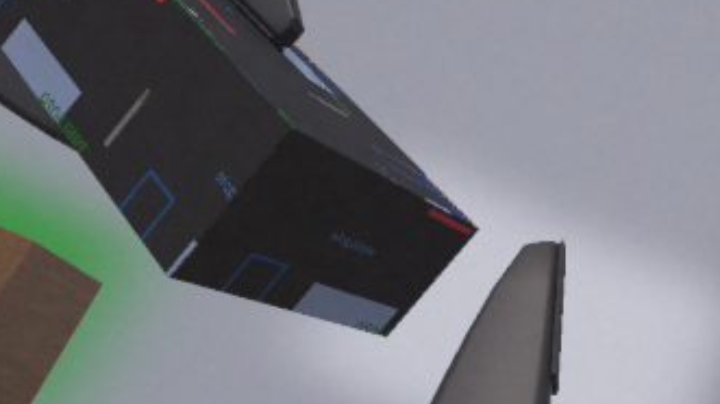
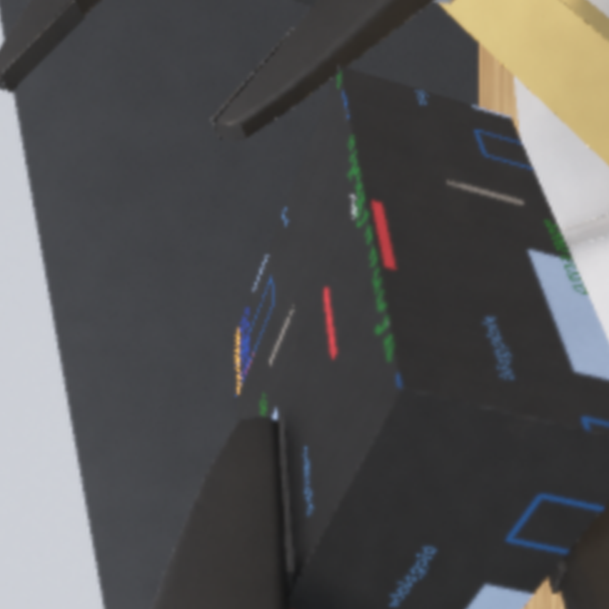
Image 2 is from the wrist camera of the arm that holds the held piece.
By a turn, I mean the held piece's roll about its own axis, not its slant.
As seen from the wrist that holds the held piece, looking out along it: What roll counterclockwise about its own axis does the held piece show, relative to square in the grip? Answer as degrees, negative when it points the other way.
-16

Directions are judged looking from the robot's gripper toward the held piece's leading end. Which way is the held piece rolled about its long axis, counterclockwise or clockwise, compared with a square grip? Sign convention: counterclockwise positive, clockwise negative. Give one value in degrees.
-16

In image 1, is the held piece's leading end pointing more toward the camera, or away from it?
toward

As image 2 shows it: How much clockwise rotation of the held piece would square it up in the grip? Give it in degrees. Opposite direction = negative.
-16
